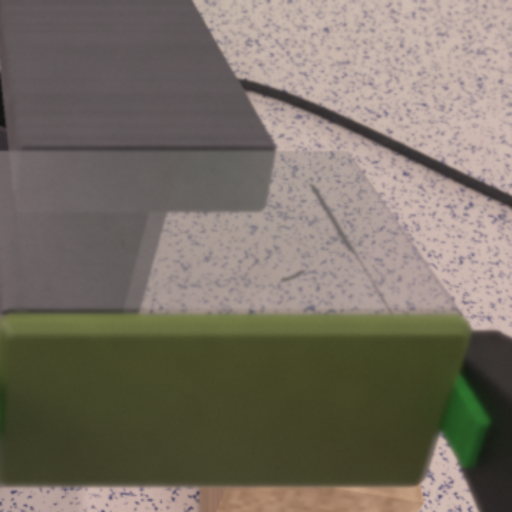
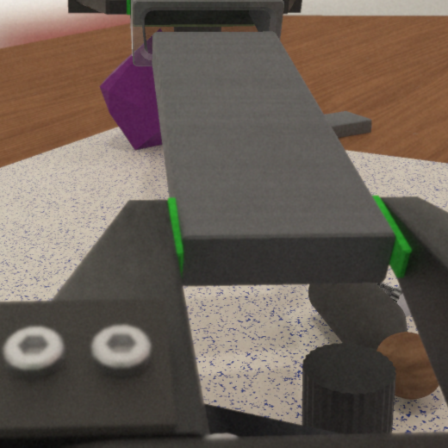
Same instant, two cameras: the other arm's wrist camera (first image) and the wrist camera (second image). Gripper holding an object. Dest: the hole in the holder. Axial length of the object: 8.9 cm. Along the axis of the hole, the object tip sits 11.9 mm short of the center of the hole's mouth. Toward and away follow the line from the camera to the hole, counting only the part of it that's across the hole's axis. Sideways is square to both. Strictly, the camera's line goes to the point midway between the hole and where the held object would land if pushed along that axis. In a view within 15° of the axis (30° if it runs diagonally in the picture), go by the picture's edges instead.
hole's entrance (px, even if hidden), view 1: (160,225)
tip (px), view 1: (144,178)
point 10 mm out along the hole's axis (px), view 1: (147,186)
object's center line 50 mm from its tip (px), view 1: (99,40)
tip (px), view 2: (213,49)
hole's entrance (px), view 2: (207,34)
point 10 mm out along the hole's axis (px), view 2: (211,47)
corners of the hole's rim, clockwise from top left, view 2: (144,12), (272,11), (267,55), (144,56)
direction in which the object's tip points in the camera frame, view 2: [-0.04, -0.55, 0.83]
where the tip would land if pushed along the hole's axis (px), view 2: (208,33)
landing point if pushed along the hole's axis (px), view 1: (159,224)
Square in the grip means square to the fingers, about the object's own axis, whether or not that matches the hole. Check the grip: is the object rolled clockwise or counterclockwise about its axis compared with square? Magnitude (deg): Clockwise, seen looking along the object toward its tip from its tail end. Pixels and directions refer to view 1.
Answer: 0°
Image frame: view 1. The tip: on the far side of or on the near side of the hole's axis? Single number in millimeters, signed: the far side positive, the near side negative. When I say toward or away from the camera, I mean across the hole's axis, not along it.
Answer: -0.2
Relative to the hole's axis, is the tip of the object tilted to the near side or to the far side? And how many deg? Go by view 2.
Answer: 0°
